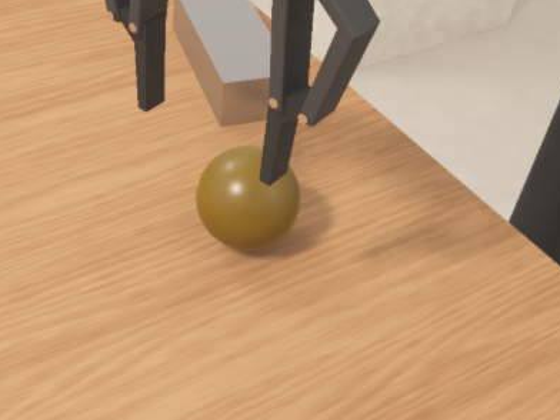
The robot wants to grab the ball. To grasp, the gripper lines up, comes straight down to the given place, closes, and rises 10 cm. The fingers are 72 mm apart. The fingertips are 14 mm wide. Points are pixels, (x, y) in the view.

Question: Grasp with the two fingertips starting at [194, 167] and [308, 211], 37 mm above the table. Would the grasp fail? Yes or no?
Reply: No
